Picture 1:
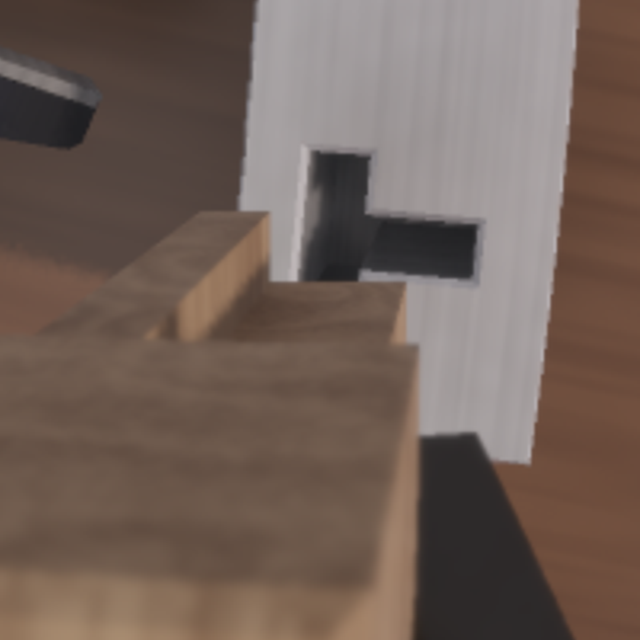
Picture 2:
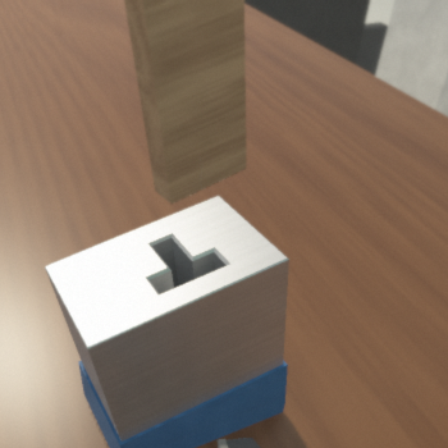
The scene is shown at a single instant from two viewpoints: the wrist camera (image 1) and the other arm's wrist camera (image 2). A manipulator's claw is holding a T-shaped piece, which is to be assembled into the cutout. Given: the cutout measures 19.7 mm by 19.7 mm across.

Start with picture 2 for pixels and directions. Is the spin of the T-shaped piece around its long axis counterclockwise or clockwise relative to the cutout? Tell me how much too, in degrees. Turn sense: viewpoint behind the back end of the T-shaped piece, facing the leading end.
counterclockwise, 6°
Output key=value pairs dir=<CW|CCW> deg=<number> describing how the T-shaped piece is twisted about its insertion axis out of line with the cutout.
dir=CCW deg=6
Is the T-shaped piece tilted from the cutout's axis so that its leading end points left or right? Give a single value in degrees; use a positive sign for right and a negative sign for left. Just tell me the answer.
0
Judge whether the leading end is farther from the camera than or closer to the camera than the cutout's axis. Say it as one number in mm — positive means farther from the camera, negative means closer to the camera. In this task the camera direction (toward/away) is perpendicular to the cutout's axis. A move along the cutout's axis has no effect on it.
-5
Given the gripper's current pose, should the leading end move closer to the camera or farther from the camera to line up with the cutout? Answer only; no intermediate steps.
farther
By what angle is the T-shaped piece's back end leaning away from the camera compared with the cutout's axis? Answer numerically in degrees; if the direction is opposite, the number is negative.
0
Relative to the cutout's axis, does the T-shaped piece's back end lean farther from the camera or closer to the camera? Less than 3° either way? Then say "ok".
ok
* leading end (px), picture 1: (303, 312)
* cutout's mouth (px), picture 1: (387, 245)
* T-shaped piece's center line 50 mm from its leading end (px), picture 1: (215, 465)
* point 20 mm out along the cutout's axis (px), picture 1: (376, 276)
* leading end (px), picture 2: (185, 170)
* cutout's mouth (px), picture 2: (176, 257)
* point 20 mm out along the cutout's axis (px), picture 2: (167, 193)
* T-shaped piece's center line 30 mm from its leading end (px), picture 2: (168, 22)
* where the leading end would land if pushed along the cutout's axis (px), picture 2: (196, 266)
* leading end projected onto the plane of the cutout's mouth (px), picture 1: (331, 264)
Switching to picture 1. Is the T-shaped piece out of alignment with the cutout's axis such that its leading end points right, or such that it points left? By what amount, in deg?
0°
